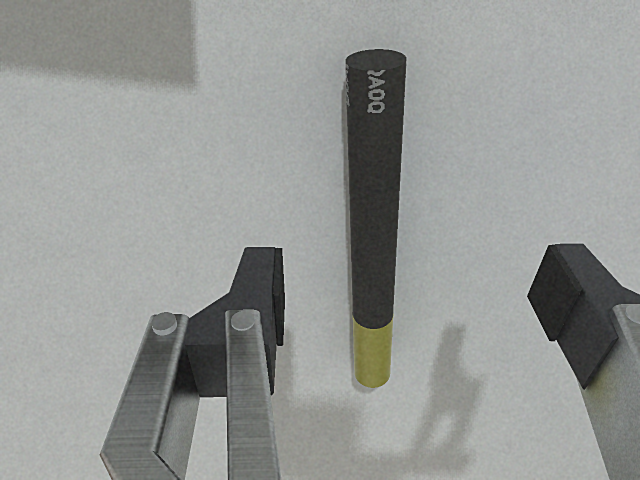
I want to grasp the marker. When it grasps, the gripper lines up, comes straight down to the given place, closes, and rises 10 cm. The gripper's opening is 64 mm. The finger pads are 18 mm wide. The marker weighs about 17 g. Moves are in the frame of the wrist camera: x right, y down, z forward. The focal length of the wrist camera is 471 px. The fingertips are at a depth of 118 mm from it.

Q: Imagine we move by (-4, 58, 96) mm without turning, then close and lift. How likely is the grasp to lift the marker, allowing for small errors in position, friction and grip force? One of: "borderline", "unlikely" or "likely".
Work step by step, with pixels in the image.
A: Open fingertips: (291, 387) and (431, 385)
Their height above the table: 12 mm
Way in: clear.
The fingers overlap it by 5 mm from their tips.
They meet a corner or a slope.
That's too steep for friction to hold.
Answer: unlikely
